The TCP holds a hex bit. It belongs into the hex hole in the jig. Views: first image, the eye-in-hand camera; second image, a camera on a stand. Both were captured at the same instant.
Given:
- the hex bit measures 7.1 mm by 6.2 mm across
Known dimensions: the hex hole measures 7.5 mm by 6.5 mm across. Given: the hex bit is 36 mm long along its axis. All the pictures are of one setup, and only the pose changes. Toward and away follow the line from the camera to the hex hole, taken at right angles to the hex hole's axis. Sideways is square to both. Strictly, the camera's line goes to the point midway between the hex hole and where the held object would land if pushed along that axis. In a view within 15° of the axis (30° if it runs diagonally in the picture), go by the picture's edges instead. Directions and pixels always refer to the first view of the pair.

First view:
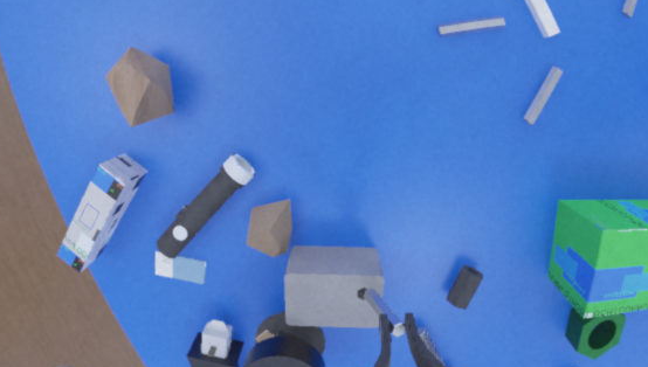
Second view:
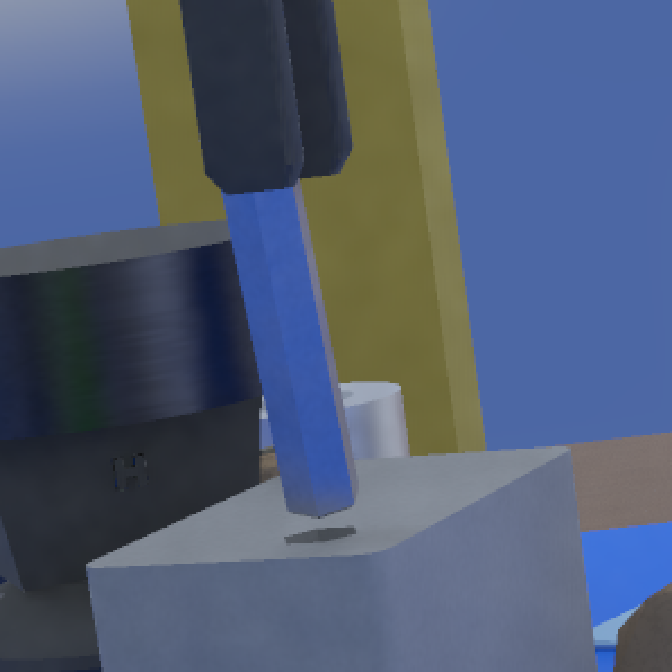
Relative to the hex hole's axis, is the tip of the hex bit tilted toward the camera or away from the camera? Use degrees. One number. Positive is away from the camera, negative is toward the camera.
2
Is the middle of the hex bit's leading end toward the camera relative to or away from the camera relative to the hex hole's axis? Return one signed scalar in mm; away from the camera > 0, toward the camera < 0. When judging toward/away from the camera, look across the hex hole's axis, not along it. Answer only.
-2
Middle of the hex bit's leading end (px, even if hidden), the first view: [369, 293]
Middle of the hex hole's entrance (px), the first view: [363, 293]
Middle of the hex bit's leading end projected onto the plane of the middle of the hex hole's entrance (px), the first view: [369, 290]
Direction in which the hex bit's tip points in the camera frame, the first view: [-0.21, -0.36, 0.91]

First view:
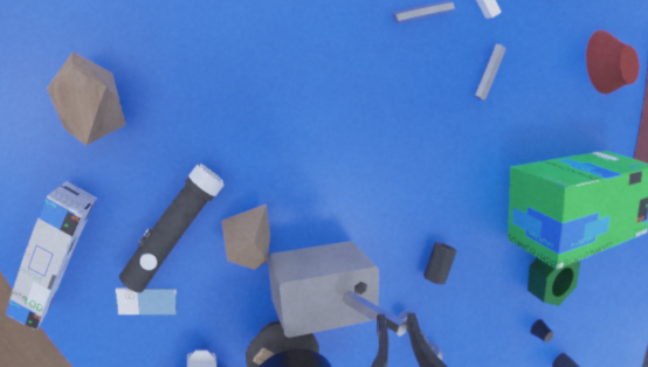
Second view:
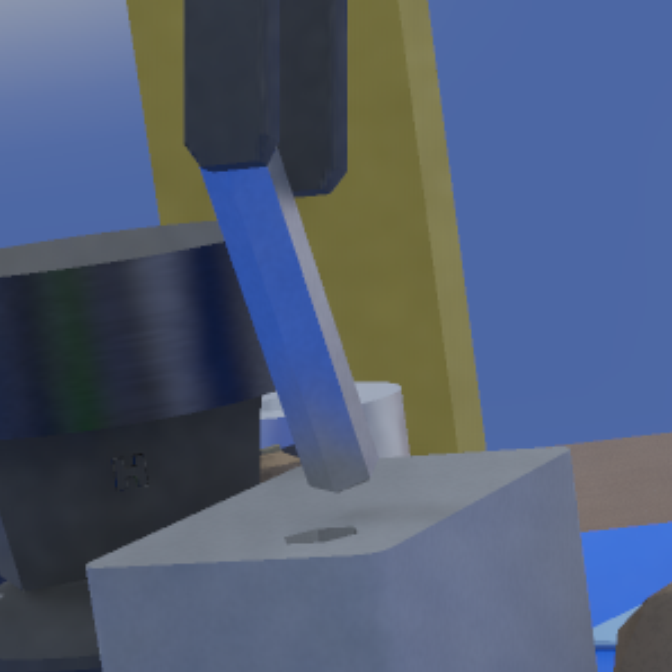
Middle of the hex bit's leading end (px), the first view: [346, 296]
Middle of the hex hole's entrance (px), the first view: [360, 288]
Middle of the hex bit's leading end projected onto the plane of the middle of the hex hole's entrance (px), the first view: [344, 293]
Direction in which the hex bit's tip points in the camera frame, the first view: [-0.58, -0.33, 0.74]

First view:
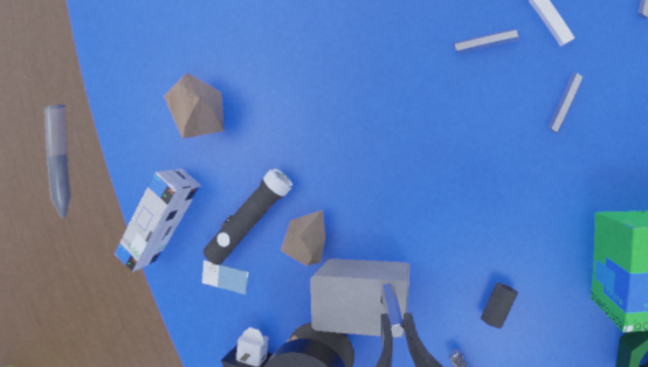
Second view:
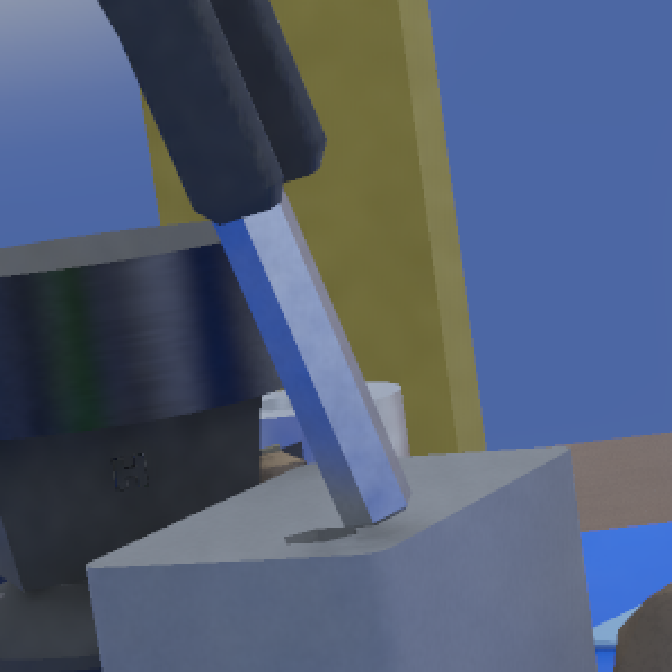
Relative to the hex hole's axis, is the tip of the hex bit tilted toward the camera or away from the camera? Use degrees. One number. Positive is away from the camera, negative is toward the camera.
-7
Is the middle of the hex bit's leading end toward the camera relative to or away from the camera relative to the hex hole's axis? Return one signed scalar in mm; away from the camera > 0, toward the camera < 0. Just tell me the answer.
-6
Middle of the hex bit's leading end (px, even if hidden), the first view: [387, 288]
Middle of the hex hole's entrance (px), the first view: [386, 299]
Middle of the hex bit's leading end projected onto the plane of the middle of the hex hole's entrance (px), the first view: [387, 287]
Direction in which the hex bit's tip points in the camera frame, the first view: [0.06, -0.44, 0.89]

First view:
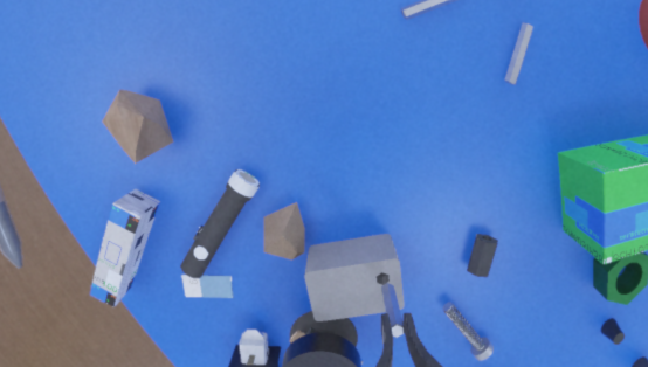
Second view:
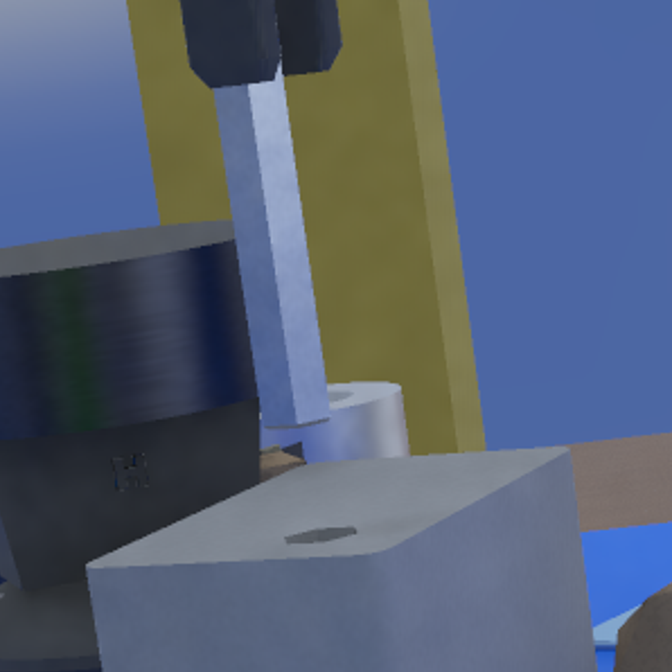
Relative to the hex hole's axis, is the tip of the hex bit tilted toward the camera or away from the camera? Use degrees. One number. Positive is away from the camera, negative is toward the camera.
0
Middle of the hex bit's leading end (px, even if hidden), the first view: [387, 288]
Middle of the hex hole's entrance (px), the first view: [382, 278]
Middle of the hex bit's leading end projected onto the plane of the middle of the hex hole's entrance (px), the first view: [385, 278]
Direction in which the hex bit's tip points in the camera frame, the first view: [0.06, -0.44, 0.89]

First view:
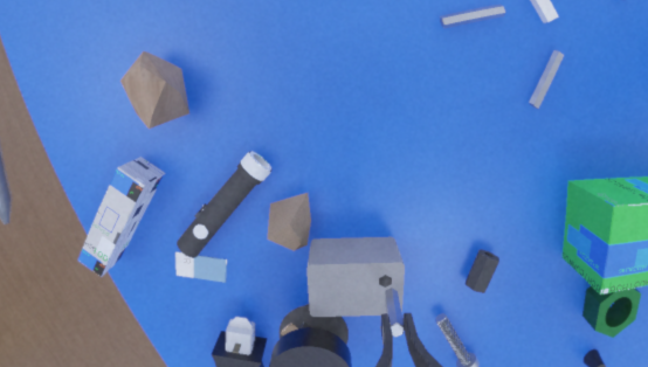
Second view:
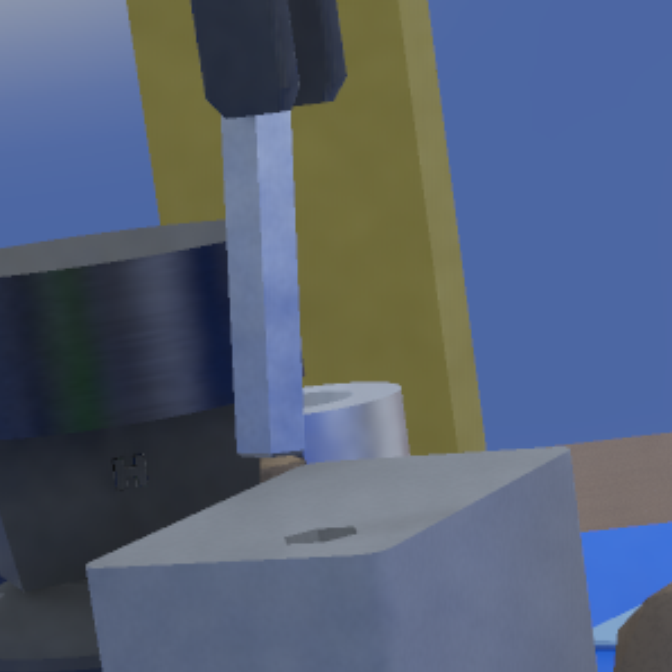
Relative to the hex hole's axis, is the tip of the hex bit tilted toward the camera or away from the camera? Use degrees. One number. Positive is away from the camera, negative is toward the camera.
5
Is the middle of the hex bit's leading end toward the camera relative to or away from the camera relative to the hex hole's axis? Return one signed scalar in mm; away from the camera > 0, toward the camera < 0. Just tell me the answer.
3
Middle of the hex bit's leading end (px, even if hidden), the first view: [390, 293]
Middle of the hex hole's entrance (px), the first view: [385, 281]
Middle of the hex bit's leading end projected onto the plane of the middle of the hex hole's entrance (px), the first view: [389, 285]
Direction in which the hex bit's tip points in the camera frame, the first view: [0.12, -0.36, 0.93]

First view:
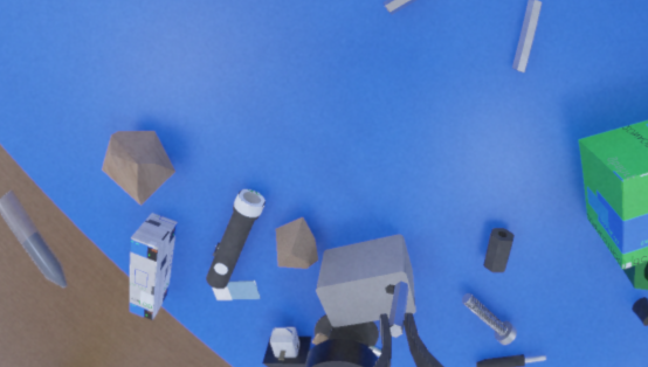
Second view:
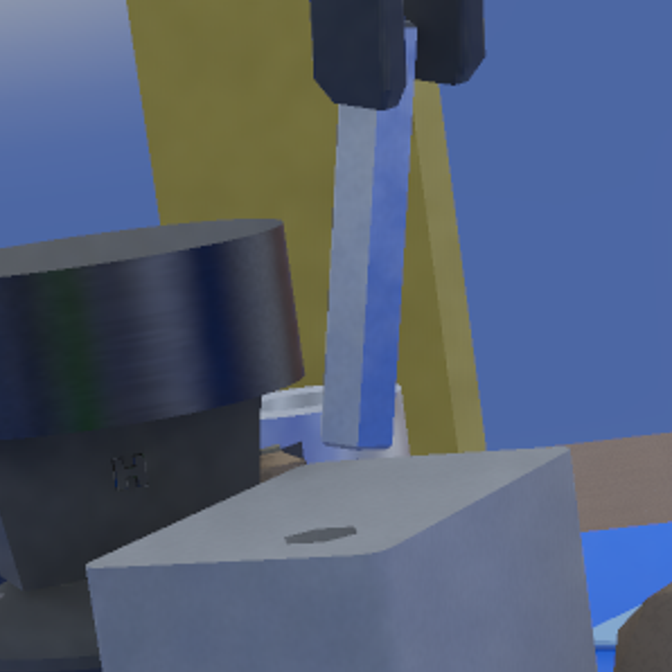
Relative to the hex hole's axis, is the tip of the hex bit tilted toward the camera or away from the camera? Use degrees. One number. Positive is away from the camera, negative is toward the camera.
9
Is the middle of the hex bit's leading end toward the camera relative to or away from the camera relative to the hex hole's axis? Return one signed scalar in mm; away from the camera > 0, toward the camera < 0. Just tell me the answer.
-10
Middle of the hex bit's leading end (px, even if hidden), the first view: [402, 286]
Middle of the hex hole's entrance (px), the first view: [391, 289]
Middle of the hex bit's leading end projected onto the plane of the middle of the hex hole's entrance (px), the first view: [401, 274]
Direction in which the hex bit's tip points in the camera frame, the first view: [0.27, -0.47, 0.84]
